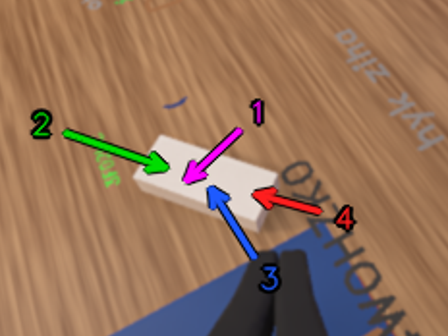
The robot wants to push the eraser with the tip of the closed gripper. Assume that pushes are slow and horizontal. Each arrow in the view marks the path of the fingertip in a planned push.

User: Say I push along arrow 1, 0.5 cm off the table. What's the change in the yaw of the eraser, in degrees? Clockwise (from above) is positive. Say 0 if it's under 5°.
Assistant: -22
